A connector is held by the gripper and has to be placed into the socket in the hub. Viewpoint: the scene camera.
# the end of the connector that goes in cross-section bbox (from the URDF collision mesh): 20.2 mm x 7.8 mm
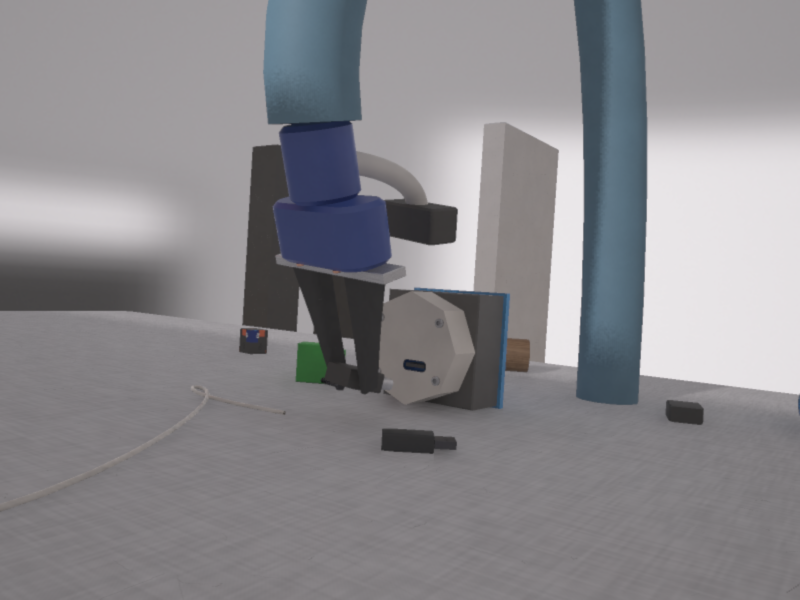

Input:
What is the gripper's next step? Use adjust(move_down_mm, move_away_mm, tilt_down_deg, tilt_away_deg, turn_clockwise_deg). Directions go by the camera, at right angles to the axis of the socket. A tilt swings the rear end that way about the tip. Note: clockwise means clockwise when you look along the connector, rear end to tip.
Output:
adjust(-8.8, 4.1, 11, -3, -6)
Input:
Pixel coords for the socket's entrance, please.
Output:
(414, 365)
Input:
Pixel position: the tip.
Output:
(382, 382)
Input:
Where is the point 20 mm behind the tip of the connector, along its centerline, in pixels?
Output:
(360, 378)
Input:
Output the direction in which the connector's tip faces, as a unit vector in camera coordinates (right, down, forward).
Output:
[0.66, 0.21, 0.72]
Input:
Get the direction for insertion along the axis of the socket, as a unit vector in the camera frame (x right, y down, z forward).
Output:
[0.61, 0.02, 0.79]
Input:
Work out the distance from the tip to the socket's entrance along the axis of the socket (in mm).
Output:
42.4
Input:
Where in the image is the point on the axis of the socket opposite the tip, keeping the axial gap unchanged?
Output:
(376, 369)
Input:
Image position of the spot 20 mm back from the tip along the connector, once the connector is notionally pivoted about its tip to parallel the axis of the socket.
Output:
(362, 384)
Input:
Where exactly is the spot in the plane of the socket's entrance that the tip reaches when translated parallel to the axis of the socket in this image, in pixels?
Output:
(420, 377)
